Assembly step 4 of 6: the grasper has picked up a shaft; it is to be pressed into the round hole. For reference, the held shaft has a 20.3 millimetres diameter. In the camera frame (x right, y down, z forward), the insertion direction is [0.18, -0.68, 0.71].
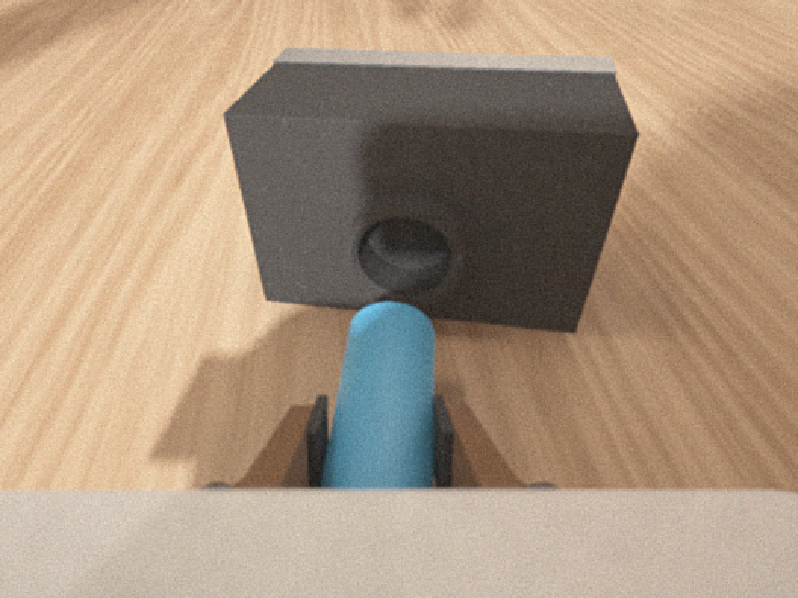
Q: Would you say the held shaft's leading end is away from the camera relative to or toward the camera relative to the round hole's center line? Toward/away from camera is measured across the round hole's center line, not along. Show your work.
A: Leading end at [391, 334], round hole at [403, 261]
Gap along the axis ≈ 16.2 mm
Pushed straight in, it lands at [401, 291]
Its miss has a component of 29.8 px away from the camera
Scale that way ≈ 3.09 px/mm
Offset = 29.8 / 3.09 = 9.6 mm
Final answer: Away
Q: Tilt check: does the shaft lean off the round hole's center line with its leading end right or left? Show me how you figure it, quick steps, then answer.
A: Leading end at [391, 334]
30 mm back along its center line: [381, 439]
If it were straight, that would be at [366, 439]
The difference has a component of 14.7 px right
At about 5.1 px/mm, that's 14.7 / 5.1 = 2.9 mm
Its tail end leans asin(2.9 / 30) = 6° that way, so its leading end points left
Final answer: Left
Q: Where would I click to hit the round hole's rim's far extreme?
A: [394, 296]
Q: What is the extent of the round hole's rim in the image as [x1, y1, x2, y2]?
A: [356, 219, 450, 298]
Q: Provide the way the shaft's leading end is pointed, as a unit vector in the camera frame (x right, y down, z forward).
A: [0.08, -0.67, 0.74]
